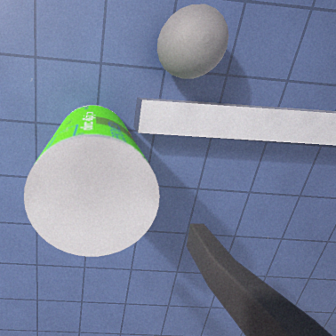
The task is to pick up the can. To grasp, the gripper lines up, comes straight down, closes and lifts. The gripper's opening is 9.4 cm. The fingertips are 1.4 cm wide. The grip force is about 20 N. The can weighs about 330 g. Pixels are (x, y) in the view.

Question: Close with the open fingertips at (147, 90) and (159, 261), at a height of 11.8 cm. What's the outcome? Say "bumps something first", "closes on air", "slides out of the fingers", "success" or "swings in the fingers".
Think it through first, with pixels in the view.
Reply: Way in: clear.
The fingers overlap it by 0.4 cm from their tips.
They meet a corner or a slope.
That's too steep for friction to hold.
Answer: slides out of the fingers
